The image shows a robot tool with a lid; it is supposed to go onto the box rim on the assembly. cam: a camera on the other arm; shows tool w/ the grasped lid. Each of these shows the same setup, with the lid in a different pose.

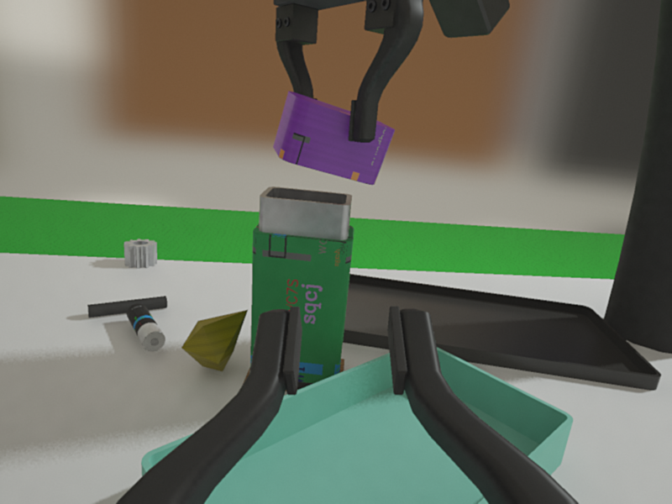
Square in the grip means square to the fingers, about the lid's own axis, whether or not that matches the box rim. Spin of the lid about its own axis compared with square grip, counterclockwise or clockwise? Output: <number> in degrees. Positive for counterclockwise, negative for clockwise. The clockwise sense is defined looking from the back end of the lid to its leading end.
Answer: -21

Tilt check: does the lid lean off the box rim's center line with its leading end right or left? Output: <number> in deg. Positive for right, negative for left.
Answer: -14

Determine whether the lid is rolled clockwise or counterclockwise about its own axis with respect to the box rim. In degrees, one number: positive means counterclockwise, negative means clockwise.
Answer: 19

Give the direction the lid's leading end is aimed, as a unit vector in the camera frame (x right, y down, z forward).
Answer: [-0.32, 0.88, 0.35]

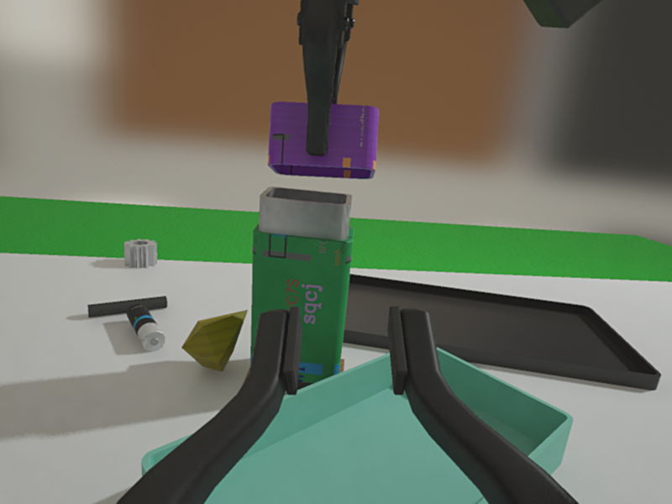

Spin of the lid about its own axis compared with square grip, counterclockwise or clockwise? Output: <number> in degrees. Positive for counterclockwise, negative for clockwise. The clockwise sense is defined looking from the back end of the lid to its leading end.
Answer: 1

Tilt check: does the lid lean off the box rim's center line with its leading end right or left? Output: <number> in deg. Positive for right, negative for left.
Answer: 1

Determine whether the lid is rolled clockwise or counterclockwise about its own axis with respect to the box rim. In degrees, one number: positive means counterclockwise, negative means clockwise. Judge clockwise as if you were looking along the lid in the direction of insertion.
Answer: 0

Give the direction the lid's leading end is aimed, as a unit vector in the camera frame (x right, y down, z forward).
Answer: [-0.06, 1.00, 0.01]

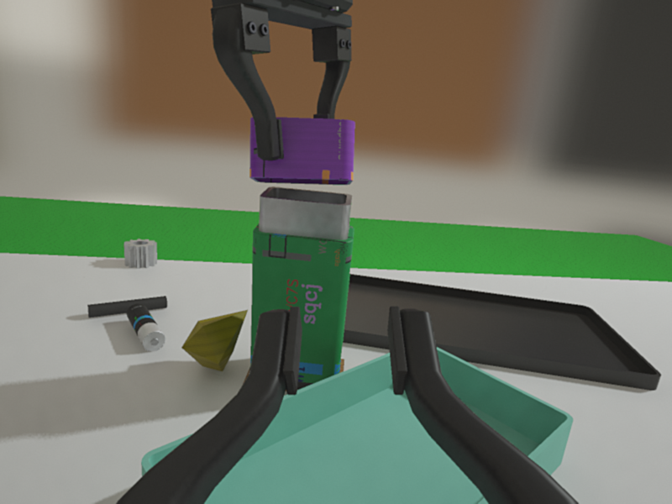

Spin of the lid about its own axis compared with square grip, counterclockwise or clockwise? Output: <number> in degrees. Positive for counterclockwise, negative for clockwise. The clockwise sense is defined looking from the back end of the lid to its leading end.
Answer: 31

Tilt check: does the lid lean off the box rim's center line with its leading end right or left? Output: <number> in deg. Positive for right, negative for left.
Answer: 2

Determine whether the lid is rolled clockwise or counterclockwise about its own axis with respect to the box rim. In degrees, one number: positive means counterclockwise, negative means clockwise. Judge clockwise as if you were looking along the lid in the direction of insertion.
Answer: 5

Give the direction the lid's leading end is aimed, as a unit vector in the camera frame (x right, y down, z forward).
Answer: [-0.03, 1.00, 0.07]

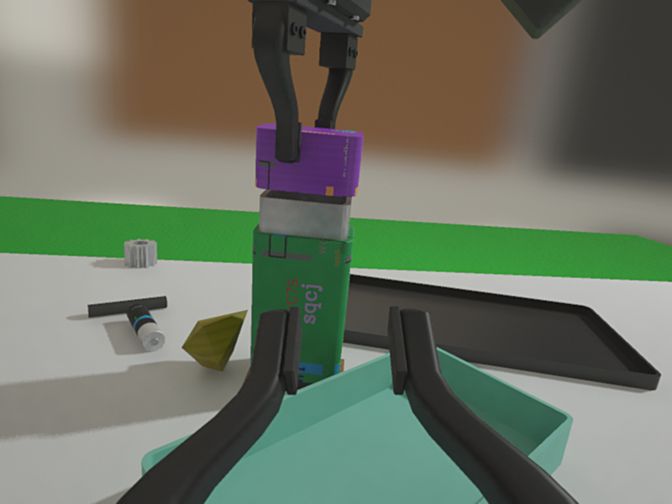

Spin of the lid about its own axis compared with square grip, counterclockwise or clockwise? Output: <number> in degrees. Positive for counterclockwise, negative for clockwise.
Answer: 18

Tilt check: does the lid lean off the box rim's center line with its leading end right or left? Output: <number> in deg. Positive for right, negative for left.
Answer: 0

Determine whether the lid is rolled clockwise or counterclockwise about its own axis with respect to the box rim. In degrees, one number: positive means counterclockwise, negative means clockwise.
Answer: 1

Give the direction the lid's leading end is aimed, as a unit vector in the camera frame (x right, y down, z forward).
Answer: [-0.08, 0.94, 0.34]

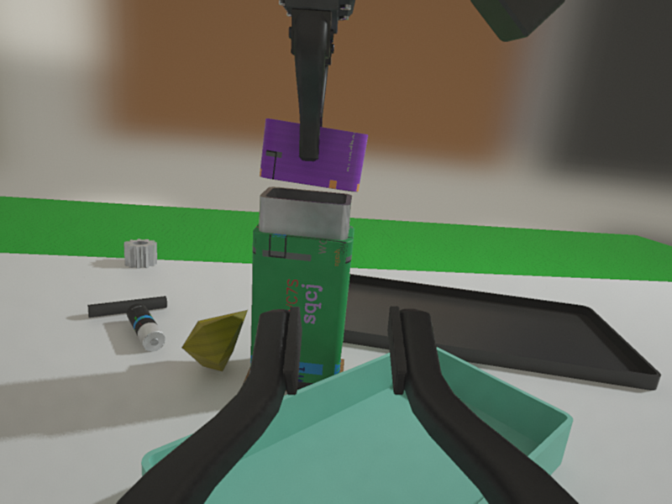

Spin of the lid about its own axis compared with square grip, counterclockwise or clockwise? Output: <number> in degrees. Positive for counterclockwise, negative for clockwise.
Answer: 0

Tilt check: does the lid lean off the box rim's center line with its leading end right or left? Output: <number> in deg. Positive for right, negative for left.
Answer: -4

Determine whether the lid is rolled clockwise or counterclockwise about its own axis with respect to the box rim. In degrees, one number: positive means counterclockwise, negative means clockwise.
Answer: 4

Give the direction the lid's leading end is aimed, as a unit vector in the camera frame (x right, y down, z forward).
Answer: [-0.15, 0.96, 0.24]

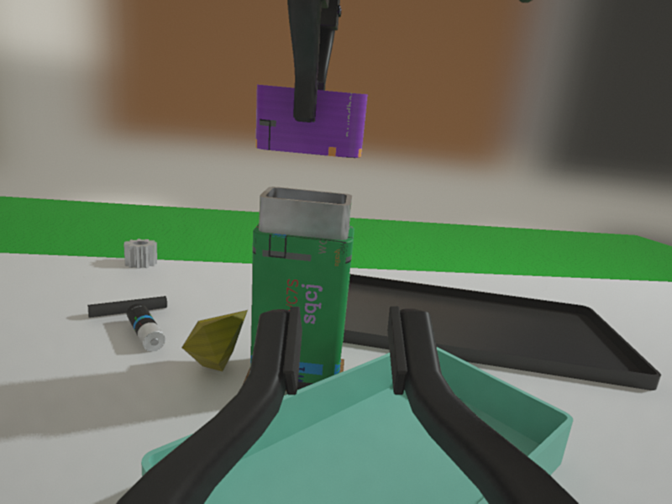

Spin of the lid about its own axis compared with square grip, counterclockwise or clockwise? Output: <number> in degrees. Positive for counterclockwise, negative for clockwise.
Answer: 0

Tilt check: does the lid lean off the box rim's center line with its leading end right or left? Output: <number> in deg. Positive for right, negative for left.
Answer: 0

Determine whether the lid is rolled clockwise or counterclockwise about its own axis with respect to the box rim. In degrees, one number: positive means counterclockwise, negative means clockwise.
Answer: 0

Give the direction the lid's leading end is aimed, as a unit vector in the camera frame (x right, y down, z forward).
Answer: [-0.08, 0.94, 0.34]

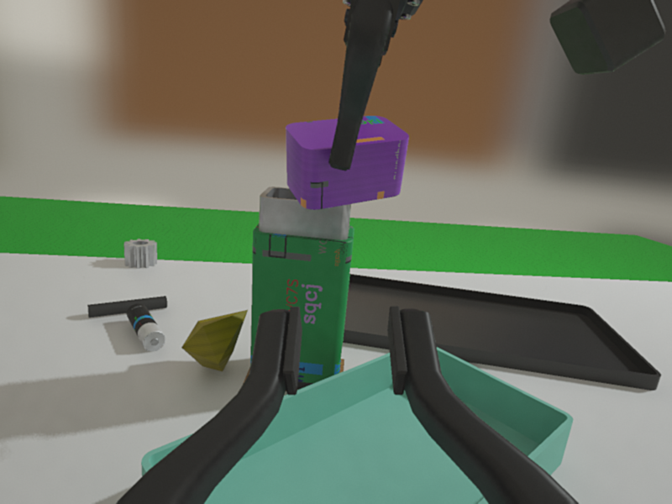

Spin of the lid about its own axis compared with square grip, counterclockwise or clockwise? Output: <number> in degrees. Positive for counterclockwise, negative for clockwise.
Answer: 27

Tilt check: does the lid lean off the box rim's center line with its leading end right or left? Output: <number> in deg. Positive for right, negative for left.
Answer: 2

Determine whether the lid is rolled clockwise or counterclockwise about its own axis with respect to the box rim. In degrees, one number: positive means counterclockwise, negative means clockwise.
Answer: 27

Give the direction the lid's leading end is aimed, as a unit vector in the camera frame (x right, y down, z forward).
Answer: [-0.05, 0.81, 0.59]

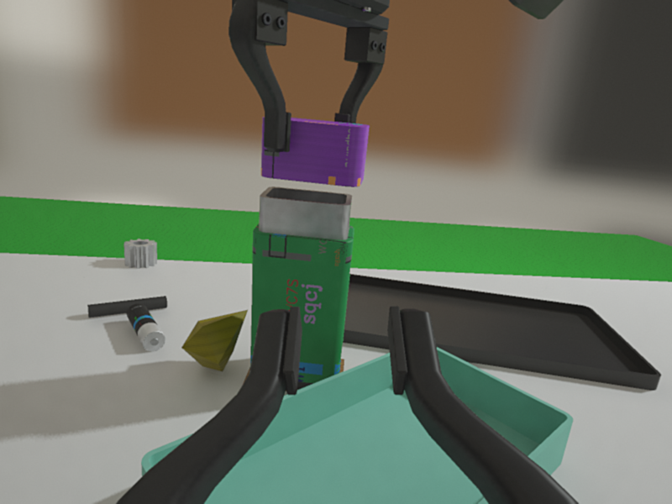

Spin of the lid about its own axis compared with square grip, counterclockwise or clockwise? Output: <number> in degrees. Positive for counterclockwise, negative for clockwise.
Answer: 31

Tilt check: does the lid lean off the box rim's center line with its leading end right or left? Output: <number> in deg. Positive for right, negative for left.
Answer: 0

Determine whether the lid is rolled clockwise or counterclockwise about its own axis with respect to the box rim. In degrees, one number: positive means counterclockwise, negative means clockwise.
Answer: -4

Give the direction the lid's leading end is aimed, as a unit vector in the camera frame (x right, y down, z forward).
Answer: [-0.08, 0.94, 0.32]
